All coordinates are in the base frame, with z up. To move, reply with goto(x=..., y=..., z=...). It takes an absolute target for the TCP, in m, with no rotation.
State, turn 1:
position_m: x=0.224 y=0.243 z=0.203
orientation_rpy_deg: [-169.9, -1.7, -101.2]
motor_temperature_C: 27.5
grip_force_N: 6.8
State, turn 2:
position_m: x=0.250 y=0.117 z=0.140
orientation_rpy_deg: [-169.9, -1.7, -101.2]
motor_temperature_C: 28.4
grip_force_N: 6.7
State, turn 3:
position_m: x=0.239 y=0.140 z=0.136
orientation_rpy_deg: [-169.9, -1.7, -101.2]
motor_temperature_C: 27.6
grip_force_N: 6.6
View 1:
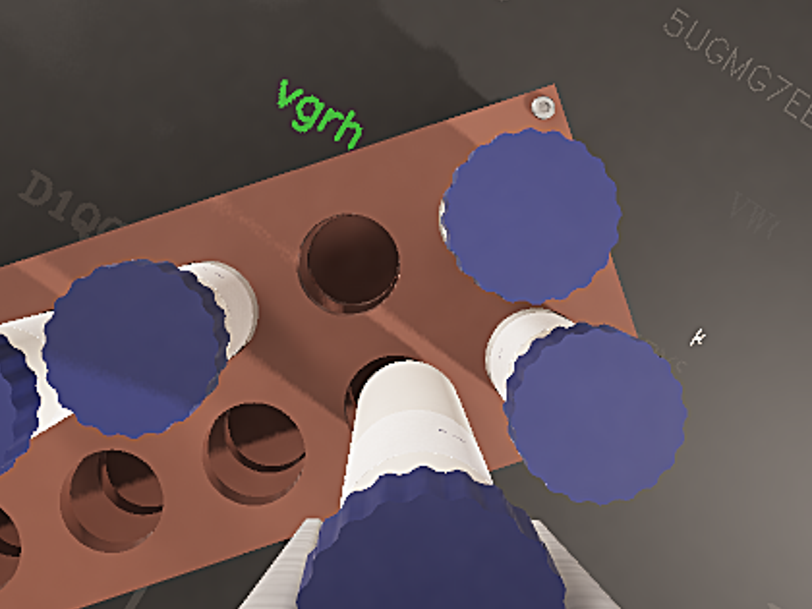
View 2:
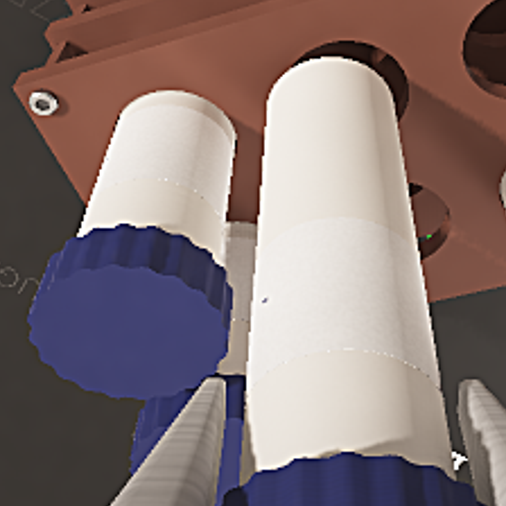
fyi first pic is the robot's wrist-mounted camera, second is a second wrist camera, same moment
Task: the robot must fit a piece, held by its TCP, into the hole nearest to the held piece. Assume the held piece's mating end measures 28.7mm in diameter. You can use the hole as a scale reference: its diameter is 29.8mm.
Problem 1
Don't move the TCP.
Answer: goto(x=0.239, y=0.140, z=0.136)

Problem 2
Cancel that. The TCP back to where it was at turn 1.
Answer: goto(x=0.224, y=0.243, z=0.203)
